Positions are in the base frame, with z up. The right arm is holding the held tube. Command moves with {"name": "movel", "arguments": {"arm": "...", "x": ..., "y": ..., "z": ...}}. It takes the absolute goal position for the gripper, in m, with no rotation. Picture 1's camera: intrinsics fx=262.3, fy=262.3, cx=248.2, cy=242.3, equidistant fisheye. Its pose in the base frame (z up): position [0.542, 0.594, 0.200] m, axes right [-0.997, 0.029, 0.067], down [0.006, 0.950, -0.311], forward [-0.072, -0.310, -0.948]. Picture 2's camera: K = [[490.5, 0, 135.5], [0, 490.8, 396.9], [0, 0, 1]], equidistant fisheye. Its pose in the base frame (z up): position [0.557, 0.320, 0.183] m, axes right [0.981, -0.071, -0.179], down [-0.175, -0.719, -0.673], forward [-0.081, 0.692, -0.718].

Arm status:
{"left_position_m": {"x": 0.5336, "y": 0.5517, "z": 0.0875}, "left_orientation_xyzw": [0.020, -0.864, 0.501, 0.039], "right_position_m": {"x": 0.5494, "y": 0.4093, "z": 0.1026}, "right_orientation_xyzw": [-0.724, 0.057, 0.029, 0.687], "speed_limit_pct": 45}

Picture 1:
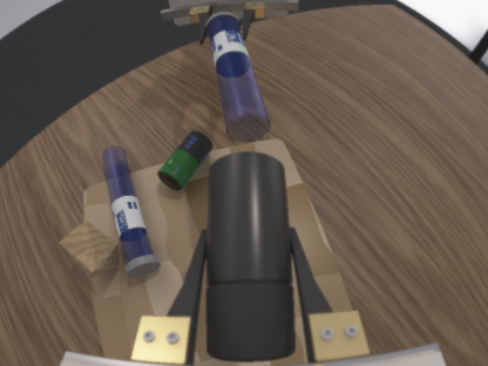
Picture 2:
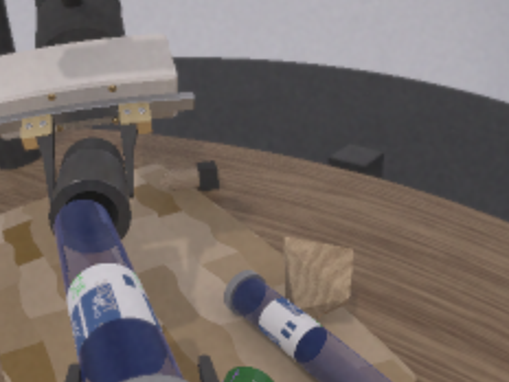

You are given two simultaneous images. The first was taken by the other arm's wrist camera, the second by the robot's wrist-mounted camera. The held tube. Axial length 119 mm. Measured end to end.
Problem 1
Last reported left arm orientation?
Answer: [0.020, -0.864, 0.501, 0.039]
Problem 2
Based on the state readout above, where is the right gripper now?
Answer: {"x": 0.5494, "y": 0.4093, "z": 0.1026}
